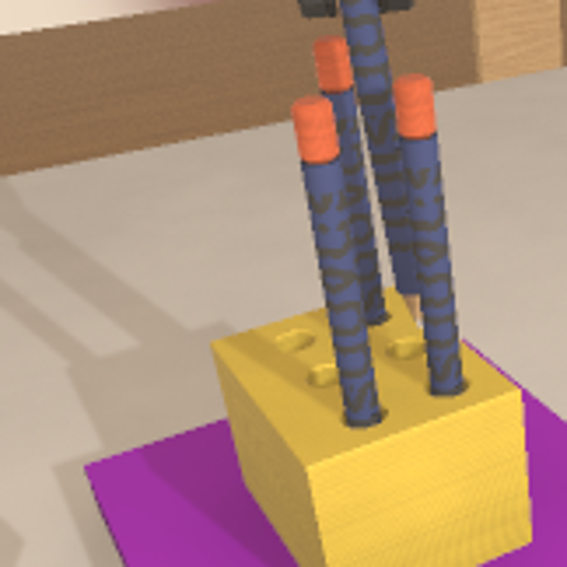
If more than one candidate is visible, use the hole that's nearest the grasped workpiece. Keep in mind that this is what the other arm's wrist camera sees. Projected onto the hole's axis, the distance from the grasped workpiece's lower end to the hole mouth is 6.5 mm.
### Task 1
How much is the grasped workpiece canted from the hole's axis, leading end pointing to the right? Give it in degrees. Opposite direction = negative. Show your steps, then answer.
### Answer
Leading end at (420, 327)
50 mm back along its center line: (380, 115)
If it were straight, that would be at (392, 113)
The difference has a component of 13.1 px to the left
At about 4.88 px/mm, that's 13.1 / 4.88 = 2.7 mm
Its tail end leans asin(2.7 / 50) = 3° that way, so its leading end points to the right
Answer: 3
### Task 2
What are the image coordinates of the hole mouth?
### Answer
(407, 349)
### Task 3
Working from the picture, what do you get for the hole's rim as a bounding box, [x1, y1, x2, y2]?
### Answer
[386, 339, 427, 359]
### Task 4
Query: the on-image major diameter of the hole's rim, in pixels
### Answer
41 px
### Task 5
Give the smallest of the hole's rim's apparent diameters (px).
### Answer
20 px
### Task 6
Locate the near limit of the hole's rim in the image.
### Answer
(408, 359)
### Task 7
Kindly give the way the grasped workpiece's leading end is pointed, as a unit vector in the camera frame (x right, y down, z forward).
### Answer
[0.12, 0.83, 0.55]
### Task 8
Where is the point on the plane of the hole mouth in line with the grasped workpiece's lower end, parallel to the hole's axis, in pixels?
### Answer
(423, 352)
